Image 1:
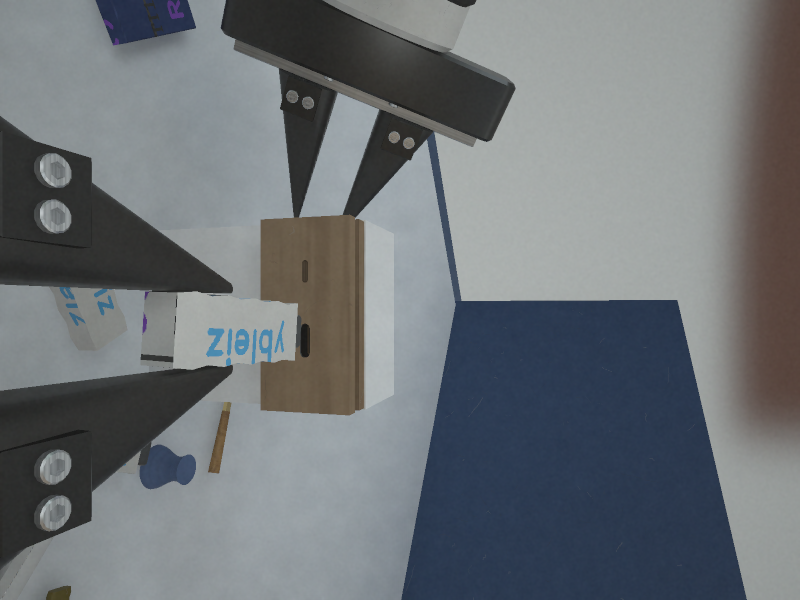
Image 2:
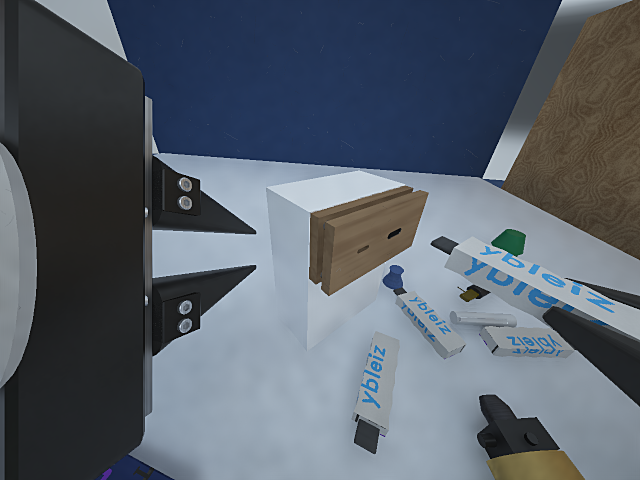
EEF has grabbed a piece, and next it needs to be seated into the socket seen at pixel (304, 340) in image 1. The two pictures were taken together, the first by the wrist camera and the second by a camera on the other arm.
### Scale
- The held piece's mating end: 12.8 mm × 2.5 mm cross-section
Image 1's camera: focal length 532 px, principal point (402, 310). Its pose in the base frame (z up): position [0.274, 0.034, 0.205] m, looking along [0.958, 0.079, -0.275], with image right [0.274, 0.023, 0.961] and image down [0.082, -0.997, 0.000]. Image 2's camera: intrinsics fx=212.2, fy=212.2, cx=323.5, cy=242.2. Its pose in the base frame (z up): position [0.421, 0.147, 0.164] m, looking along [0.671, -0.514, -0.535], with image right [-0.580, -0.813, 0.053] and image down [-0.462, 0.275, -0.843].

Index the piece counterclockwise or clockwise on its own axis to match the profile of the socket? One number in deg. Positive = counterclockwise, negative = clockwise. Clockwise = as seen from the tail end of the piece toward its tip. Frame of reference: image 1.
2
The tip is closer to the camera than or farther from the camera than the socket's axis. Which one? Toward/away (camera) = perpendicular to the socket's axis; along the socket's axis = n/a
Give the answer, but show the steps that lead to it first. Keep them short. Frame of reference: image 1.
Image 1: tip at (298, 331), socket at (304, 340)
Image 2: tip at (436, 240), socket at (394, 233)
Let g be the gap along the axis, d the offset away from image 1's camera, and s the offset downward in image 1
s ≈ -4.1 mm
In image 1 it looks 2.2 mm out along the axis: 0.45 g + 0.89 d + 0.02 s = 2.2
In image 2 it looks 20.3 mm out along the axis: 0.91 g + 0.24 d + 0.33 s = 20.3
Solving: g = 26.7 mm, d = -10.9 mm
Answer: closer
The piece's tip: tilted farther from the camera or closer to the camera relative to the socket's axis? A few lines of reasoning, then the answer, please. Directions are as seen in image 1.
Tip at (298, 331)
50 mm back along its center line: (215, 330)
If it were straight, that would be at (220, 337)
The difference has a component of 4.4 px farther from the camera
At about 2.9 px/mm, that's 4.4 / 2.9 = 1.5 mm
Its tail end leans asin(1.5 / 50) = 2° that way, so its tip points closer to the camera
Answer: closer
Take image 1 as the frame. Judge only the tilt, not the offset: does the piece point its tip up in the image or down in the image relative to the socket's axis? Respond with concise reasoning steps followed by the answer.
Tip at (298, 331)
50 mm back along its center line: (215, 330)
If it were straight, that would be at (220, 337)
The difference has a component of 8.1 px up in the image
At about 3.34 px/mm, that's 8.1 / 3.34 = 2.4 mm
Its tail end leans asin(2.4 / 50) = 3° that way, so its tip points down in the image
Answer: down
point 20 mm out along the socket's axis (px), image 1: (282, 343)
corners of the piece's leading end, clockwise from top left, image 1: (296, 316), (301, 316), (299, 346), (294, 346)
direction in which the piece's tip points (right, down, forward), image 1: [0.31, 0.04, 0.95]
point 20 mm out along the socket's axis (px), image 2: (423, 247)
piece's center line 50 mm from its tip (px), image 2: (562, 303)
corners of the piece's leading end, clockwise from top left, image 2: (431, 241), (442, 235), (441, 239), (429, 245)
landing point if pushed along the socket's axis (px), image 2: (393, 221)
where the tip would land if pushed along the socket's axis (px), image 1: (326, 329)
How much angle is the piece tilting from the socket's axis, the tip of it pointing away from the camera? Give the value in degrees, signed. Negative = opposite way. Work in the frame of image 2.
1
